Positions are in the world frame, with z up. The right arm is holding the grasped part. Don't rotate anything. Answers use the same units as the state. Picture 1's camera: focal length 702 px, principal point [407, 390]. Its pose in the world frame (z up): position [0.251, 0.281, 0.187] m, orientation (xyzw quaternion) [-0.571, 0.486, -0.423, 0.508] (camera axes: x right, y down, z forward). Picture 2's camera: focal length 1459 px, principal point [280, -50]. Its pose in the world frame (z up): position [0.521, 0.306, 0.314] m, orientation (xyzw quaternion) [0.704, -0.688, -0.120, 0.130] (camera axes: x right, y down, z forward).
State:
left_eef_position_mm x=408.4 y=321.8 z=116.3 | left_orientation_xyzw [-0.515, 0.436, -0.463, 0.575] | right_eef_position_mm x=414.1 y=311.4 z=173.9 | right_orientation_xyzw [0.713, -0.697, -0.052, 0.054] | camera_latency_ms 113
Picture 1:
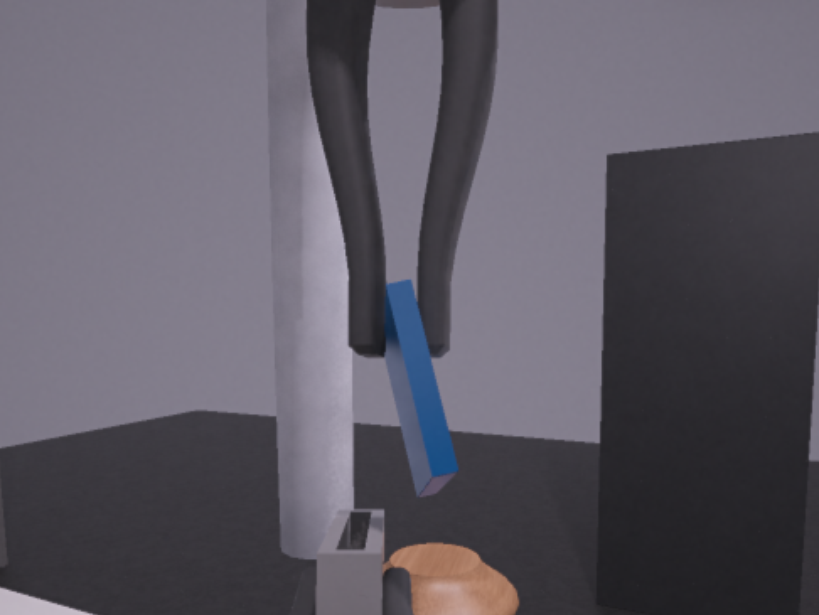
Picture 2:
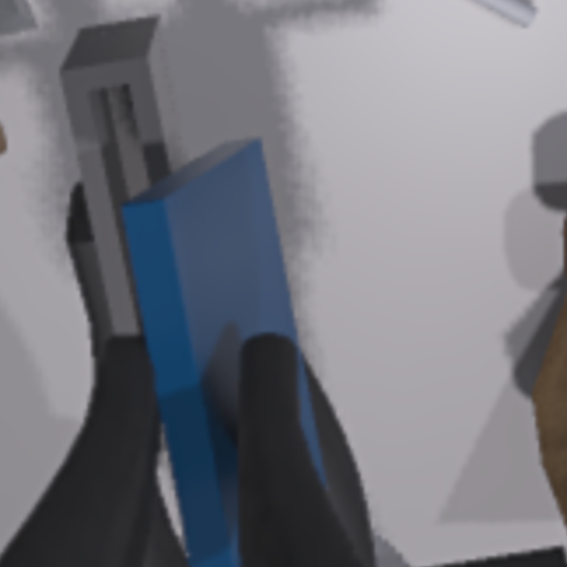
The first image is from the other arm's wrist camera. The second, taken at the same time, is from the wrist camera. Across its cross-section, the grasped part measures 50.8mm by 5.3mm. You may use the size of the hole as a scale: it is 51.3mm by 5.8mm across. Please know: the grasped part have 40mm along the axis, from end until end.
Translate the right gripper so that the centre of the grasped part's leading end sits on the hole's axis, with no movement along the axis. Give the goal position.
x=418.5 y=330.6 z=173.1
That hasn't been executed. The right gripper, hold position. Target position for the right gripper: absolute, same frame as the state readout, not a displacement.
x=414.1 y=311.4 z=173.9
